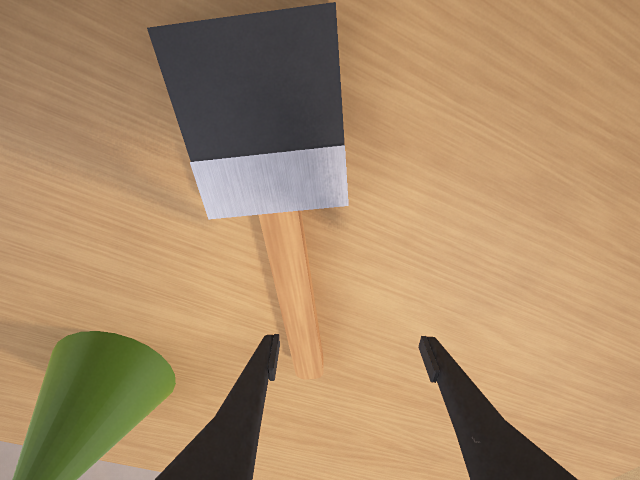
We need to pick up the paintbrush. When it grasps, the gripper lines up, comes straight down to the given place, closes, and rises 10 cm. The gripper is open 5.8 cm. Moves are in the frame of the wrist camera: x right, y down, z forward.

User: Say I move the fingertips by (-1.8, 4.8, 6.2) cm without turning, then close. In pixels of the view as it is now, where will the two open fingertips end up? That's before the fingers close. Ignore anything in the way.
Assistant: (264, 381) and (356, 382)

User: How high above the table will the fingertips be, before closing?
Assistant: 1.7 cm

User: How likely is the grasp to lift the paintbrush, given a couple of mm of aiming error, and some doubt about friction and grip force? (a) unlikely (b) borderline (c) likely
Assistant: a

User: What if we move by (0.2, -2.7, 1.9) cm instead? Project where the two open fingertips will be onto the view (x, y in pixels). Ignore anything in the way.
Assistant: (289, 269) and (409, 270)

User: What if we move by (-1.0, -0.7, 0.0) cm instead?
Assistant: (255, 321) and (395, 322)
